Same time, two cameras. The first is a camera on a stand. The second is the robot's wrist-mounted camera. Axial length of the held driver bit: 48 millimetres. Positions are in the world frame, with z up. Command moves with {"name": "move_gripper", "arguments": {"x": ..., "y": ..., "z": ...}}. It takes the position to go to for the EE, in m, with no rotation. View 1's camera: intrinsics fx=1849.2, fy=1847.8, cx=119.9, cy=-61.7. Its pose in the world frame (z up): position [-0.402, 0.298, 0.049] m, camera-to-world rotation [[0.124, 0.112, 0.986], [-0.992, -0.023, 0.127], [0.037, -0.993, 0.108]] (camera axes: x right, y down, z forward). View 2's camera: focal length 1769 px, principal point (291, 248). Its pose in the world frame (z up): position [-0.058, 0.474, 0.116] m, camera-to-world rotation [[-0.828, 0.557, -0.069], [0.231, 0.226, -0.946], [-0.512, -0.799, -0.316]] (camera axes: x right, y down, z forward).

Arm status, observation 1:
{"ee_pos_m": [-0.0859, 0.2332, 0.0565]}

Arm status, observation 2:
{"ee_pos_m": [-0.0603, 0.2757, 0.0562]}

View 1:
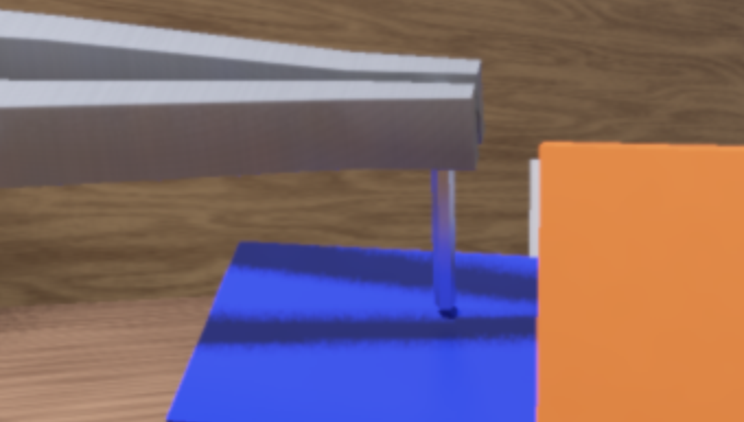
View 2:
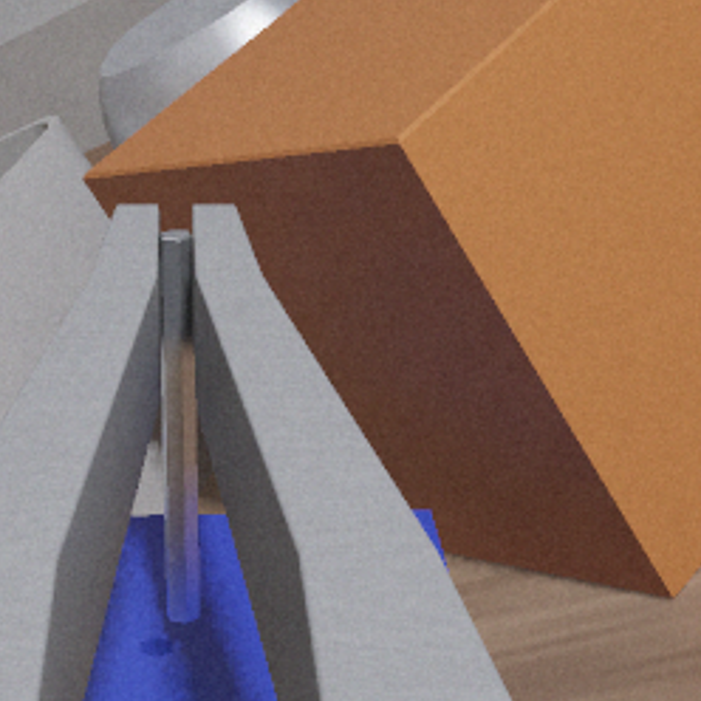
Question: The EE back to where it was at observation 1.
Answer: {"name": "move_gripper", "arguments": {"x": -0.0859, "y": 0.2332, "z": 0.0565}}
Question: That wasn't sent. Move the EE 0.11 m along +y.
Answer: {"name": "move_gripper", "arguments": {"x": -0.0603, "y": 0.3857, "z": 0.0562}}
